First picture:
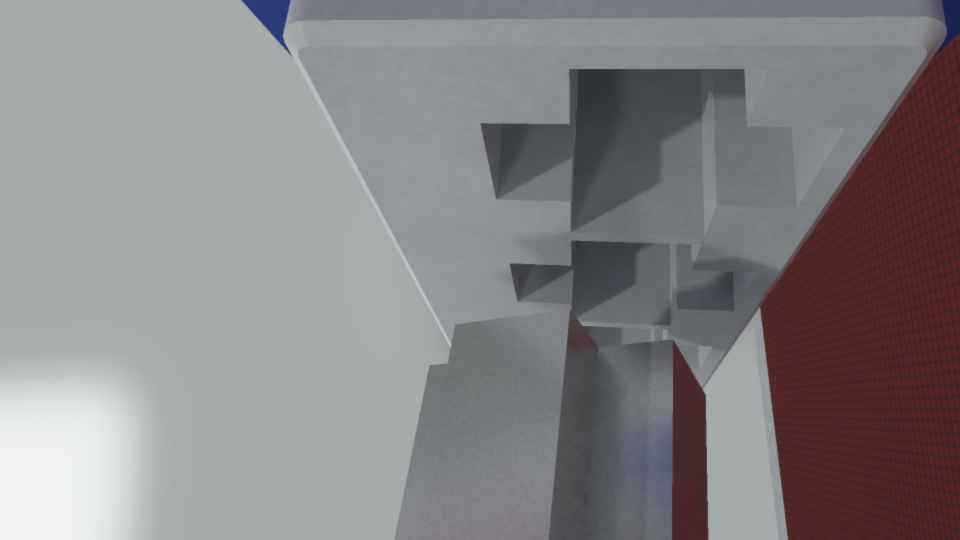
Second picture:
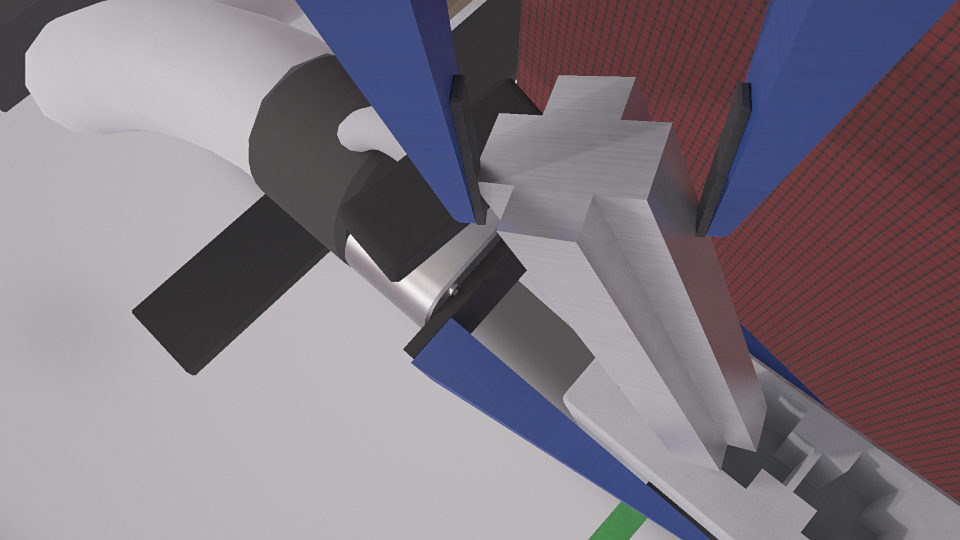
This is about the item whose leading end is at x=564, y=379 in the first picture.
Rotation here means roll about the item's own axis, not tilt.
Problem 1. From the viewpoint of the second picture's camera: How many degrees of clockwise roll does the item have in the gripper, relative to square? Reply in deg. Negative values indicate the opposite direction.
15
